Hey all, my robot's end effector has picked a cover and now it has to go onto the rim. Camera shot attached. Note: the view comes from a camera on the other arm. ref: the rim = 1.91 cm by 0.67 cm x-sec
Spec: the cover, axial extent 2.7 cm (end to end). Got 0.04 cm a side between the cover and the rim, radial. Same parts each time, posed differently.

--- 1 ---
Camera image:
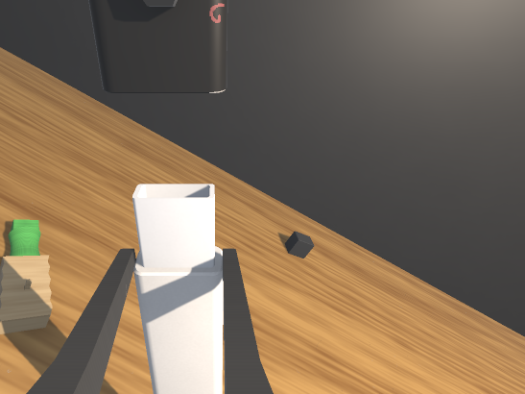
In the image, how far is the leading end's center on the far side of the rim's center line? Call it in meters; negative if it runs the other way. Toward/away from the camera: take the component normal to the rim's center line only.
0.0000
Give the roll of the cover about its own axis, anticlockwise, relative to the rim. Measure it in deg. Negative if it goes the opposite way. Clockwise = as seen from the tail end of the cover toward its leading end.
0
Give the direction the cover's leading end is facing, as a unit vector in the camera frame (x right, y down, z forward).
[0.00, 0.90, 0.44]
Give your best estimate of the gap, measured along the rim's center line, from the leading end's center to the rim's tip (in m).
0.0248

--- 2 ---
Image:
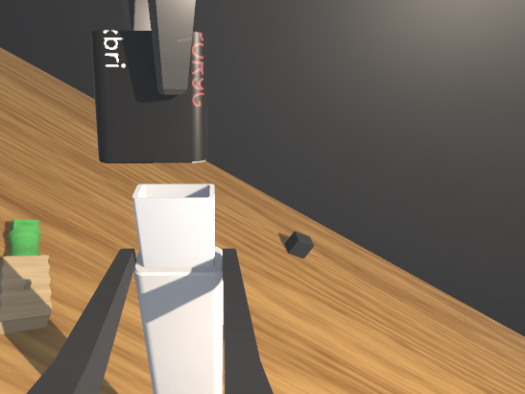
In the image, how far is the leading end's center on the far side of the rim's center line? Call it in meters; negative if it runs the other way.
0.0031
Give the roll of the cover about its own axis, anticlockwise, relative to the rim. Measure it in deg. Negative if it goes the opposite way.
3
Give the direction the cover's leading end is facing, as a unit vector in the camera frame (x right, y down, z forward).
[0.00, 0.98, 0.17]
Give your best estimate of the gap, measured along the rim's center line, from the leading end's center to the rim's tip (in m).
0.0073

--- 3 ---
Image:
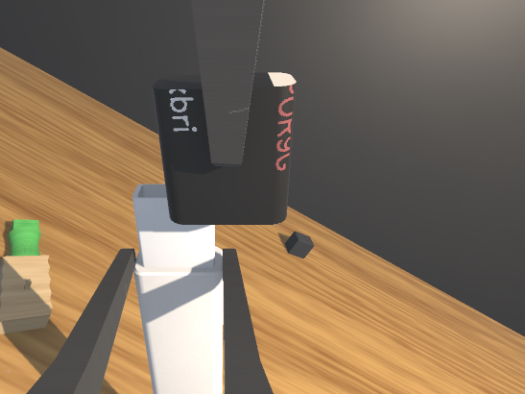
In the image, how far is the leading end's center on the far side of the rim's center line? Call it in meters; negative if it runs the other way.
-0.0092
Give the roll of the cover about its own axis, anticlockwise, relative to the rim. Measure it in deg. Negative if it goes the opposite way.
-3
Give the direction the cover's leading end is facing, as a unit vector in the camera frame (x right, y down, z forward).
[0.04, 0.89, 0.45]
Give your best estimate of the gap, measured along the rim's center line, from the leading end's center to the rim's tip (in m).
0.0006

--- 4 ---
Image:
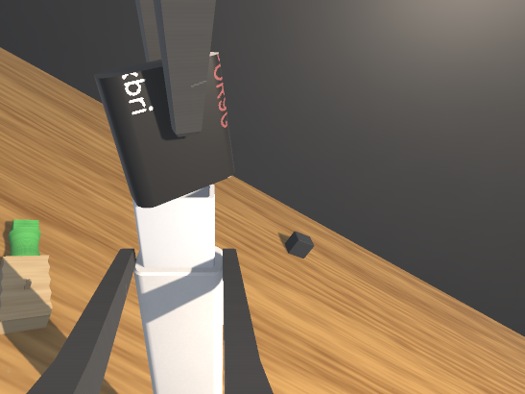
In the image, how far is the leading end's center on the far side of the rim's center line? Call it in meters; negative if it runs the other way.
-0.0005
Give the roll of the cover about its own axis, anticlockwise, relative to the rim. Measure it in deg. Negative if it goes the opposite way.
29
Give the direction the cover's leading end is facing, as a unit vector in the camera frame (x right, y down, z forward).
[0.14, 0.89, 0.43]
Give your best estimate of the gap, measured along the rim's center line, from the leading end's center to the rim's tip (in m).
0.0025

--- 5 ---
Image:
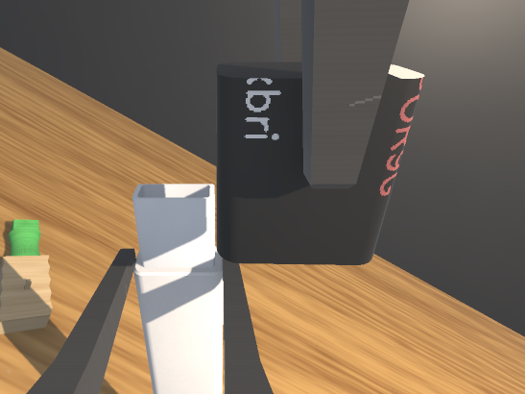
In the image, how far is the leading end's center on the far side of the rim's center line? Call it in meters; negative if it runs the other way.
-0.0232
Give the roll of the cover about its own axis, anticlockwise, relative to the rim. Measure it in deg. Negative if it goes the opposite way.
-1
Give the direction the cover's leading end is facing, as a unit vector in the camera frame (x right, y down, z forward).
[0.00, 0.90, 0.44]
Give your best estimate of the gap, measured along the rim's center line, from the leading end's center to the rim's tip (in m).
0.0050

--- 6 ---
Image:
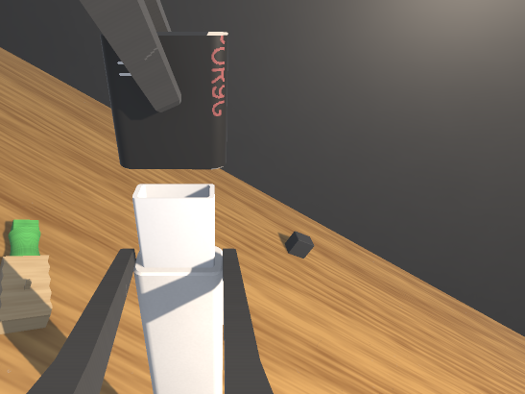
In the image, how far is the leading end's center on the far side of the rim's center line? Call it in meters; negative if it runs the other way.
0.0023
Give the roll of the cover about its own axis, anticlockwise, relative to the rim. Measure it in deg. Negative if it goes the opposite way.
0
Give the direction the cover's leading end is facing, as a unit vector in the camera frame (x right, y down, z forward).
[0.00, 0.90, 0.44]
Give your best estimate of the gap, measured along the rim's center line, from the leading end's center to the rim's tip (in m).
0.0075

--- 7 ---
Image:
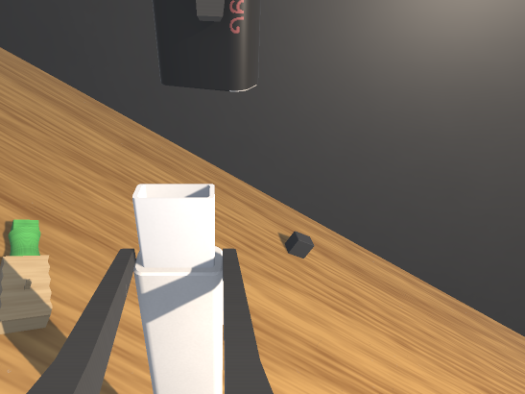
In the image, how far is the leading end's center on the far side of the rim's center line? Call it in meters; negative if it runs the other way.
0.0140
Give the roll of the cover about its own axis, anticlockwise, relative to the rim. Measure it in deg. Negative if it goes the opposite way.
-28
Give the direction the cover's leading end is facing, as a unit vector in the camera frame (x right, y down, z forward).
[0.03, 0.90, 0.43]
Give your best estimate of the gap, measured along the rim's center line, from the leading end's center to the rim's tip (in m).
0.0222

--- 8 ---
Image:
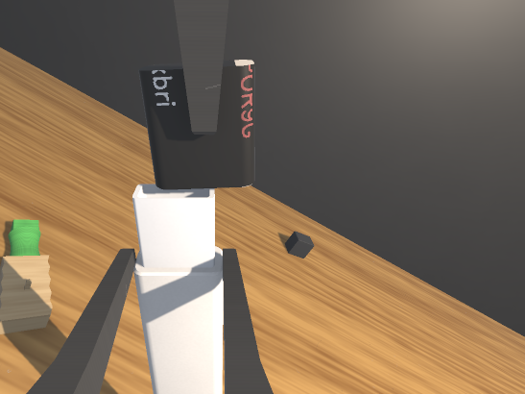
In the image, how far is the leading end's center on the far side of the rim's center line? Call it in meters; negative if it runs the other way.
0.0036
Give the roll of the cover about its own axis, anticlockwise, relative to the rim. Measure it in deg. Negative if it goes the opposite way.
-1
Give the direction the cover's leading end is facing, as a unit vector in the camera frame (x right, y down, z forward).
[0.05, 0.91, 0.40]
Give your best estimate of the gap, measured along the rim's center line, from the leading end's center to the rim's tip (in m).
0.0011
